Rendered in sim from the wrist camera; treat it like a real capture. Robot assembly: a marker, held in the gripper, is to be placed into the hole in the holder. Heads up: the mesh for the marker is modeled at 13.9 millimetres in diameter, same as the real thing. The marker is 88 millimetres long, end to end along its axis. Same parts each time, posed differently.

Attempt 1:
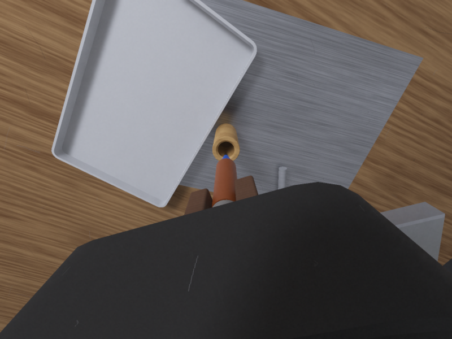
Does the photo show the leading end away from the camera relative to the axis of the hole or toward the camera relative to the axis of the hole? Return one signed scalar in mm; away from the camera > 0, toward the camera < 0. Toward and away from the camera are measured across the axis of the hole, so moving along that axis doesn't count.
0.0

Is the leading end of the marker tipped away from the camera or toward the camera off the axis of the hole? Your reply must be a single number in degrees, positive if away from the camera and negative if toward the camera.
0

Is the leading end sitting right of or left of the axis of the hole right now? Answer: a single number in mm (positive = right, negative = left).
0.0
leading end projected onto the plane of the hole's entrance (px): (226, 150)
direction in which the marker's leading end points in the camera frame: [0.00, -0.41, 0.91]

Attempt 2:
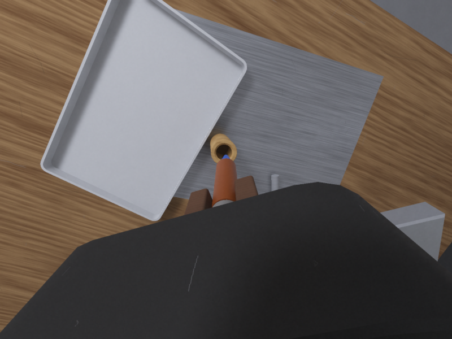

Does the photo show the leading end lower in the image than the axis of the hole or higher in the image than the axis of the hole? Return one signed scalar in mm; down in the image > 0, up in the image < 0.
-2.1

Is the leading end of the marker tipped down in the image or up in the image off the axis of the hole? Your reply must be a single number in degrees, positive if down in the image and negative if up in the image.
-9

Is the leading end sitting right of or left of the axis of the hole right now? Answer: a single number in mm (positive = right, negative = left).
+0.1
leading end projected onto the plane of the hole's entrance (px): (224, 150)
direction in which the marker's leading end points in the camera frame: [0.00, -0.41, 0.91]

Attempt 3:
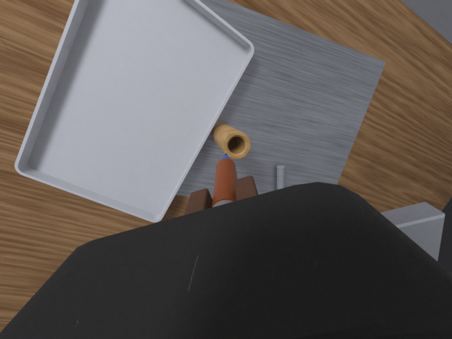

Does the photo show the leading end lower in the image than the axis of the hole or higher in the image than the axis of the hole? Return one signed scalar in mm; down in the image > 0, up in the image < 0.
+6.3

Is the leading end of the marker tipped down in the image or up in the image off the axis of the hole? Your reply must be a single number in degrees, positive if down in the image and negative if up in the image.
-6

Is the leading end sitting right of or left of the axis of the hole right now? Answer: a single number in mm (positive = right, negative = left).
-10.2
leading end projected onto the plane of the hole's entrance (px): (225, 153)
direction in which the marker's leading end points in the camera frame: [0.00, -0.41, 0.91]

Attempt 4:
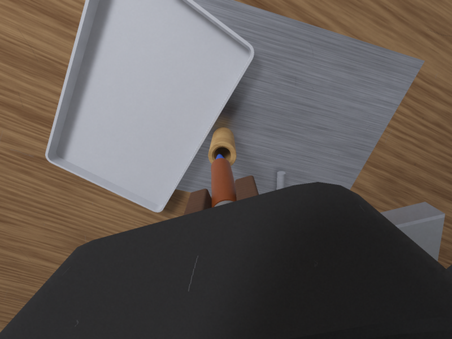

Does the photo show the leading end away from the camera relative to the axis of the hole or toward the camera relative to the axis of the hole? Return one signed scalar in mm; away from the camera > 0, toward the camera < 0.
-3.5

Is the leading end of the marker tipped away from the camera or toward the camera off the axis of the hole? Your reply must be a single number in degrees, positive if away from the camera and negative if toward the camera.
0

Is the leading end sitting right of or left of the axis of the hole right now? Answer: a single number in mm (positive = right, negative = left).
-2.8
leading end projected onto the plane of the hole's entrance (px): (219, 151)
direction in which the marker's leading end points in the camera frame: [-0.08, -0.42, 0.91]

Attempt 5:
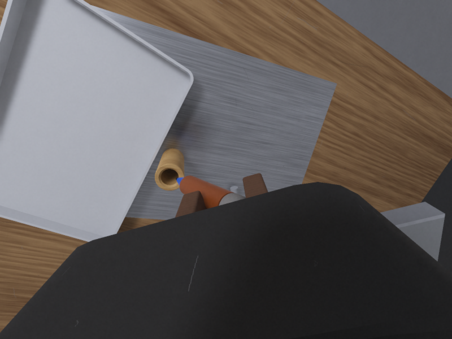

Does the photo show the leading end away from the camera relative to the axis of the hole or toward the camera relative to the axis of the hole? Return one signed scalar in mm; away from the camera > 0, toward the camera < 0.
-3.4

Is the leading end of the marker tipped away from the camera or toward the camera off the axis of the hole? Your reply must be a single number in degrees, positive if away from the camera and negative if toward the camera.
+13

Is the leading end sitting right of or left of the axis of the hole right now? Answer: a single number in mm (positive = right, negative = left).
+5.4
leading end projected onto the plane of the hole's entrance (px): (176, 174)
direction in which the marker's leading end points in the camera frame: [-0.53, -0.13, 0.84]

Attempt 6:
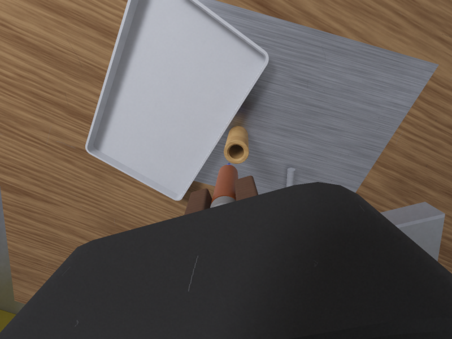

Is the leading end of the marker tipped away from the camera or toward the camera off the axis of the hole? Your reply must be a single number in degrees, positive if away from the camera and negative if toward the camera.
+9

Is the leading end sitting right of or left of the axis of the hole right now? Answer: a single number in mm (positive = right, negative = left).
-5.0
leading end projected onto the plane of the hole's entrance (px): (231, 152)
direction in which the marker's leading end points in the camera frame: [0.04, -0.29, 0.96]

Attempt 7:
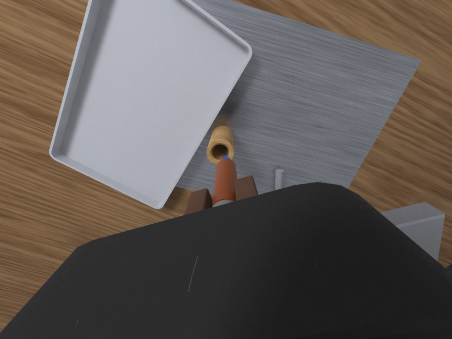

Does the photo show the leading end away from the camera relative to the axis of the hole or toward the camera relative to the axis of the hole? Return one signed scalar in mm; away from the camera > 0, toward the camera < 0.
-2.2

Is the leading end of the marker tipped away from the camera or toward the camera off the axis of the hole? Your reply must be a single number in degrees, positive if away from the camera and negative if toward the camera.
0

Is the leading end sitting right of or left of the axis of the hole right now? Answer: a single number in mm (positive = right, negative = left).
+5.2
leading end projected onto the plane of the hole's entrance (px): (226, 151)
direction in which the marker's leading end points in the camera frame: [0.00, -0.40, 0.91]
